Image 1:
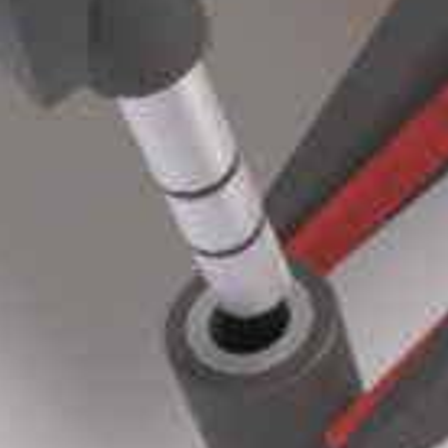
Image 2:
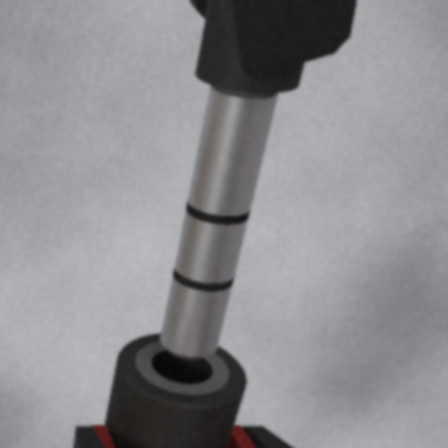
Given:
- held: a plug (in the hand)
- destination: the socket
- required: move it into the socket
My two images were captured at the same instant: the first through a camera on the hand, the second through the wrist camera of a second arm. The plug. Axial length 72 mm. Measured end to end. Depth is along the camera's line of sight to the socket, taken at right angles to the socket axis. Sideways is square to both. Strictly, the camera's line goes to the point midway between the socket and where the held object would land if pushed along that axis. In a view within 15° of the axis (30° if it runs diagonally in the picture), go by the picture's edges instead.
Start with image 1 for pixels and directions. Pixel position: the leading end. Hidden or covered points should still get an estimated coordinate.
(255, 289)
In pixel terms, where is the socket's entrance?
(249, 320)
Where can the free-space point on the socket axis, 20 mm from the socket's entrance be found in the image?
(191, 163)
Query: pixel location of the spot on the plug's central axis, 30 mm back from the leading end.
(142, 44)
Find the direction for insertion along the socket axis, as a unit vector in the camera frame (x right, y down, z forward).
[0.25, 0.54, 0.80]
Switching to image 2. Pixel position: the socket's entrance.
(181, 366)
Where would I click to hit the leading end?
(187, 349)
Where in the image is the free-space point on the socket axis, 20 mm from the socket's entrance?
(220, 209)
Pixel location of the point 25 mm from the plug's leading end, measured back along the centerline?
(235, 131)
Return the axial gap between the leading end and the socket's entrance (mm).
3 mm
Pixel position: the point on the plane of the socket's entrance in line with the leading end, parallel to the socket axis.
(181, 373)
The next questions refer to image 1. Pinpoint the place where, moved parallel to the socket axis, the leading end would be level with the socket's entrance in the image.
(263, 313)
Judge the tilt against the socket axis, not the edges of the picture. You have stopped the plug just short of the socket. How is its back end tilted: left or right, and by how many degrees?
Left, 3.2°
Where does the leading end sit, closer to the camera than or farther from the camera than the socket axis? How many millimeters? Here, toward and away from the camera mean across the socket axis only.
0 mm
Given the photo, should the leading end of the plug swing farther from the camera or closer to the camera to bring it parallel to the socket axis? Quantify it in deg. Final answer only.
Closer, 1.4°
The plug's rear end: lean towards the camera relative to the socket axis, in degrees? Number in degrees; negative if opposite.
1.4
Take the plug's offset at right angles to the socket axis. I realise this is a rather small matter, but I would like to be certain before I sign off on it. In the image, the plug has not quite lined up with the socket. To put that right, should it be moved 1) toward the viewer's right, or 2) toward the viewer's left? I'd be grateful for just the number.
2
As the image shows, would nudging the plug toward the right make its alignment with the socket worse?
Yes
